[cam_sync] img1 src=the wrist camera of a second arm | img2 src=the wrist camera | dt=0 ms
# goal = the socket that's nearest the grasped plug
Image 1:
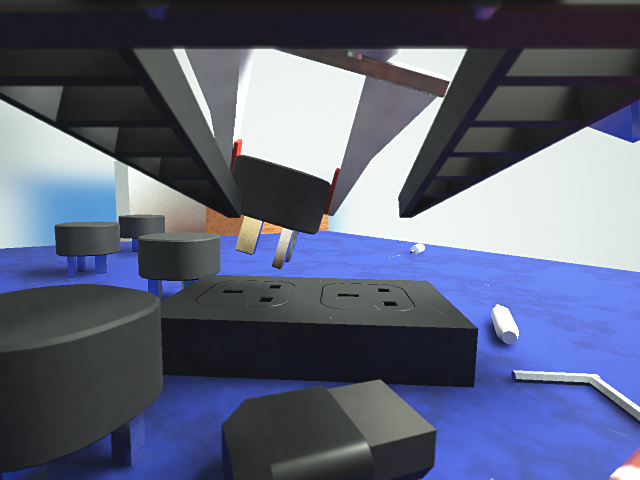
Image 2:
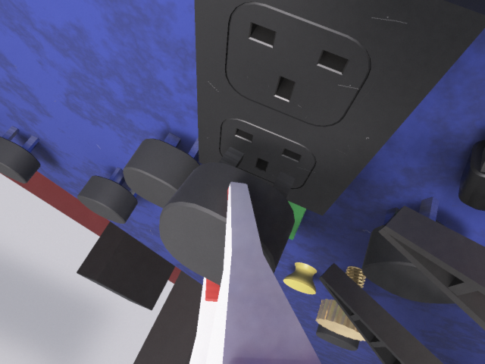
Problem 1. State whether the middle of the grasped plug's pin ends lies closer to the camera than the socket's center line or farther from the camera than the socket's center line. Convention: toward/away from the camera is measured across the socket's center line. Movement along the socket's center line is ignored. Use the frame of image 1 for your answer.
closer
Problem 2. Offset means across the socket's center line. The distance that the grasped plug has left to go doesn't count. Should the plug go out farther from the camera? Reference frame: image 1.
Yes
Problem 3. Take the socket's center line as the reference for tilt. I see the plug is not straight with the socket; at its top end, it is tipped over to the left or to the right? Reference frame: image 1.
It is tipped to the right.
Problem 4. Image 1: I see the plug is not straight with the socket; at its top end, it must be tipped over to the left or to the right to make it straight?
It must be tipped to the left.
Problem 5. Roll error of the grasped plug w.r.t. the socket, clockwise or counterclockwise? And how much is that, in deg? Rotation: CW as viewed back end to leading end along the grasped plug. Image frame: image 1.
clockwise, 1 deg
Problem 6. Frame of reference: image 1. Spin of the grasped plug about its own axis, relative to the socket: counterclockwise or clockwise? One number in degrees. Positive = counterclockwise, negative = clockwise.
-1
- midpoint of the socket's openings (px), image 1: [249, 291]
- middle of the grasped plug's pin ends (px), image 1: [261, 257]
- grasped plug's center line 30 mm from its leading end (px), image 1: [280, 191]
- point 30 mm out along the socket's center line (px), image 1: [248, 224]
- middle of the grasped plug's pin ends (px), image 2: [255, 180]
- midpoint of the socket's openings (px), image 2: [264, 156]
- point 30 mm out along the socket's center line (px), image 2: [237, 213]
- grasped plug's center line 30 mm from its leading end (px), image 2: [223, 233]
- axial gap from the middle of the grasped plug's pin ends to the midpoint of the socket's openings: 15.8 mm
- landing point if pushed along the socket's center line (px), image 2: [269, 151]
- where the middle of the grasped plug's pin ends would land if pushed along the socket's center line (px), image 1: [261, 293]
